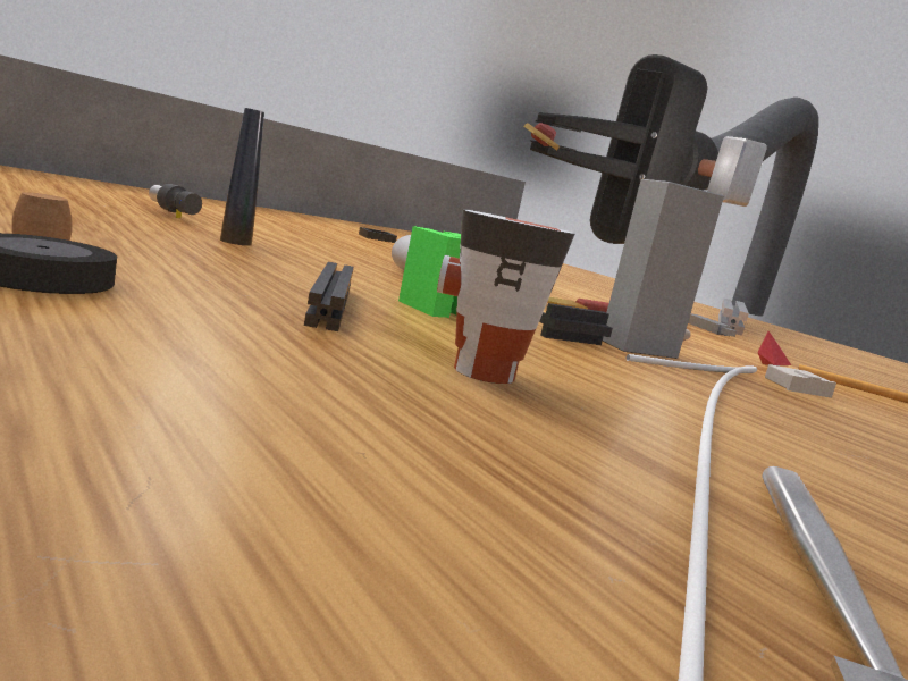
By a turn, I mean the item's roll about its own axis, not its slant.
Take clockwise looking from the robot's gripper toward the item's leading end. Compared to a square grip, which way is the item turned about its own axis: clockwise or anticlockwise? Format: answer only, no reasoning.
Anticlockwise

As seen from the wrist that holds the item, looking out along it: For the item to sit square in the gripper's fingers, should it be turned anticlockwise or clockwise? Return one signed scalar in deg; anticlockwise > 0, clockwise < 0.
-22

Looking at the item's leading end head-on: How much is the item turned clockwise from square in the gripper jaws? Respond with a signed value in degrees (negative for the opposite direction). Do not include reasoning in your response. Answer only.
22

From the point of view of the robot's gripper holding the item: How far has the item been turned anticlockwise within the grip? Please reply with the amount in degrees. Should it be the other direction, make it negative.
22
